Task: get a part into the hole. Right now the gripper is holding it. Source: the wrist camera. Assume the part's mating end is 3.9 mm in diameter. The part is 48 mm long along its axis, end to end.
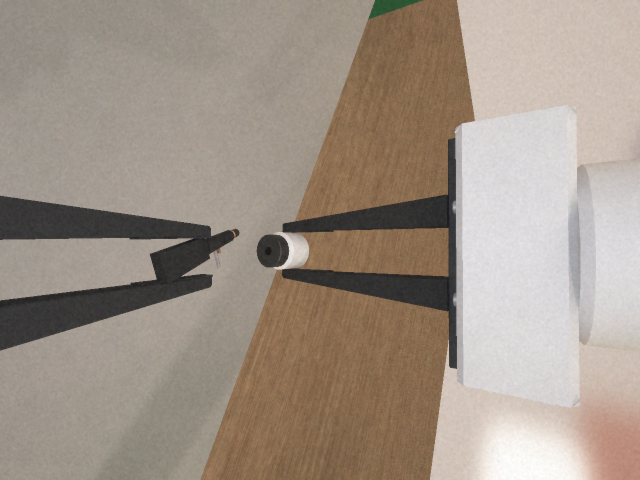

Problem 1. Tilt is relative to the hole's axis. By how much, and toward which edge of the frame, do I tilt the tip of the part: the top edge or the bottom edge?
17° toward the bottom edge
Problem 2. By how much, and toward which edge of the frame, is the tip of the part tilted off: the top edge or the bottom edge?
17° toward the top edge
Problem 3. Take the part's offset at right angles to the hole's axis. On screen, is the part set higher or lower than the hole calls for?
higher
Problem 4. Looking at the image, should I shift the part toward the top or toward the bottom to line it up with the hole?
Shift it toward the bottom of the image.
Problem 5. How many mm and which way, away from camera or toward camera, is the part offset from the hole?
3.8 mm away from the camera.
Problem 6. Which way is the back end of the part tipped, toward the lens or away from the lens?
Toward the lens
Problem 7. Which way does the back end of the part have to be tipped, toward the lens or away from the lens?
Away from the lens
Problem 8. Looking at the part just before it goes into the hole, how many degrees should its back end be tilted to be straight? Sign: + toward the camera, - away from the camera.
-13°
